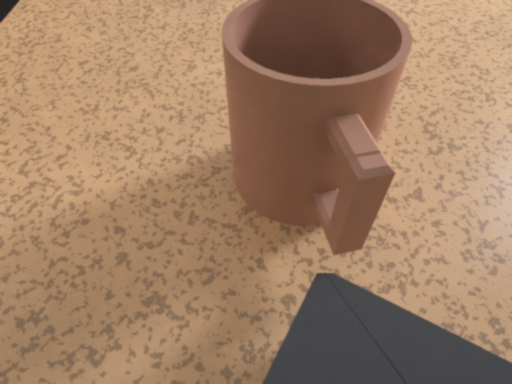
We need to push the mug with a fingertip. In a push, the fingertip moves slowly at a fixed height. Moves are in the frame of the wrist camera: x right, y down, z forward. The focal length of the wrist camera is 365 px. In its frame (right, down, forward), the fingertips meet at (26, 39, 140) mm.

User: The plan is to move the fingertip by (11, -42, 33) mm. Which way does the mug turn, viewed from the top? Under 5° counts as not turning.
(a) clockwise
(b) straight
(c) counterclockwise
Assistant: c

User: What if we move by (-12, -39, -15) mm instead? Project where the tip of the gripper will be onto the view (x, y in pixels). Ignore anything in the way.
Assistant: (296, 190)

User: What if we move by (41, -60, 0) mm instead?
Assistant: (430, 136)
